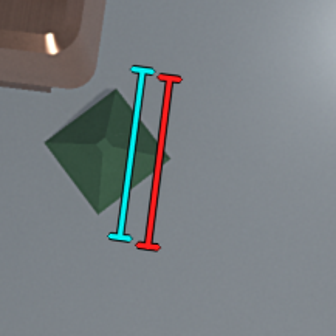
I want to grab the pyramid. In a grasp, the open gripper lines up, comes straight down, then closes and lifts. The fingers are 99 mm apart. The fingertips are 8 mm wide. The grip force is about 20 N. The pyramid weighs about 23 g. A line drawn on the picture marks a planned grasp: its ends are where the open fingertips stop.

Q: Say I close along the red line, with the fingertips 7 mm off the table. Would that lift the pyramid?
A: No
